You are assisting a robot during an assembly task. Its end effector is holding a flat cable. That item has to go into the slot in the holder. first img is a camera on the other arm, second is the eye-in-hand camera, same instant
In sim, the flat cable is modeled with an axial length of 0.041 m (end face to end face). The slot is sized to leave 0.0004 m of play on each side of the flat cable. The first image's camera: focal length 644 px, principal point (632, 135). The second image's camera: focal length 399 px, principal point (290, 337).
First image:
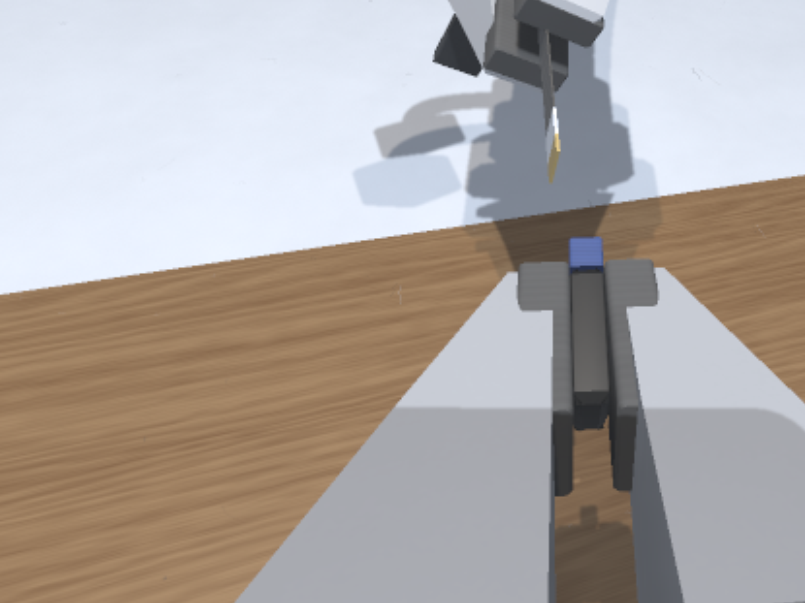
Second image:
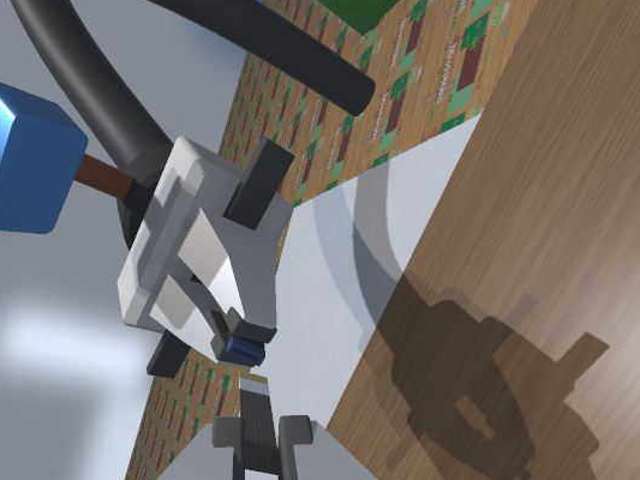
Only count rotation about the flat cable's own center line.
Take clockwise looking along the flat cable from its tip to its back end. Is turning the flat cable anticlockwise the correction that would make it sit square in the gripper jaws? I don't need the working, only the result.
no
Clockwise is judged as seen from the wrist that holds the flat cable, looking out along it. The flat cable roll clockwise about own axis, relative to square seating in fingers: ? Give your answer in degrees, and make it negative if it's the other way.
19
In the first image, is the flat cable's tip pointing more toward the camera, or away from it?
toward
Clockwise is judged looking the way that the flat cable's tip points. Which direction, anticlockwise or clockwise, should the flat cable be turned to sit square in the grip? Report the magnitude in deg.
anticlockwise, 19°
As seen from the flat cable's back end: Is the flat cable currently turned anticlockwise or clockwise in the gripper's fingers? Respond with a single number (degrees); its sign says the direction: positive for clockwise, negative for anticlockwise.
19
